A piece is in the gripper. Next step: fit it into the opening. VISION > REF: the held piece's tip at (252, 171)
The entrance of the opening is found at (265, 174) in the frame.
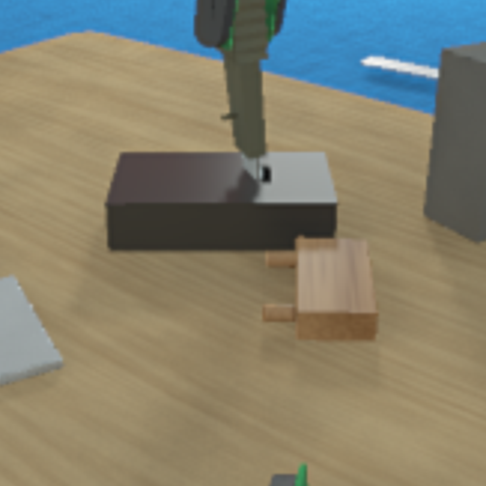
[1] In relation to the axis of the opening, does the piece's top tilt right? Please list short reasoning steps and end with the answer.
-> Tip at (252, 171)
50 mm back along its center line: (238, 23)
If it were straight, that would be at (256, 22)
The difference has a component of 18.7 px left
At about 3.23 px/mm, that's 18.7 / 3.23 = 5.8 mm
Its top leans asin(5.8 / 50) = 7° that way, so its tip points right
Answer: No
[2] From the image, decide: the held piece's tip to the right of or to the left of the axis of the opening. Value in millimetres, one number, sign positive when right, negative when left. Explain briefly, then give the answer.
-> Tip at (252, 171), opening at (265, 174)
Gap along the axis ≈ 1.0 mm
Pushed straight in, it lands at (252, 174)
Its miss has a component of 13.2 px left
Scale that way ≈ 3.02 px/mm
Offset = 13.2 / 3.02 = 4.4 mm
Answer: -4.4
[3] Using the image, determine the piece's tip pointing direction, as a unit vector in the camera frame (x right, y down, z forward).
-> [0.02, 0.88, 0.48]
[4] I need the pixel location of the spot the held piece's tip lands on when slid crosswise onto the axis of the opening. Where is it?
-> (265, 171)
